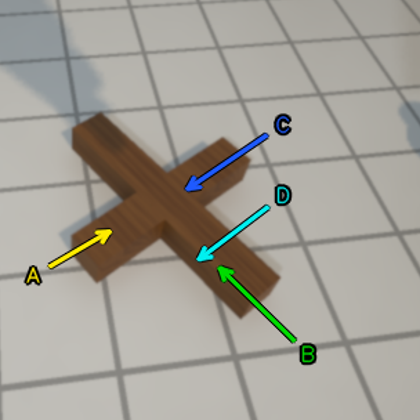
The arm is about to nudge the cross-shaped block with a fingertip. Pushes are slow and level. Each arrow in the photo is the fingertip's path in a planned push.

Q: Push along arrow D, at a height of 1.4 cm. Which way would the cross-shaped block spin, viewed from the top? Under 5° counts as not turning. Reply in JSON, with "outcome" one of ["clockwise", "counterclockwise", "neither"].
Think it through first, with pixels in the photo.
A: The push goes from (267, 207) to (199, 259).
In the photo, it goes mostly left.
The center of mass is at (163, 205). Projected to the push's height, it's at (164, 201).
The push's line passes below the center of mass.
Pushing left, below the center of mass, turns it clockwise.
Answer: {"outcome": "clockwise"}
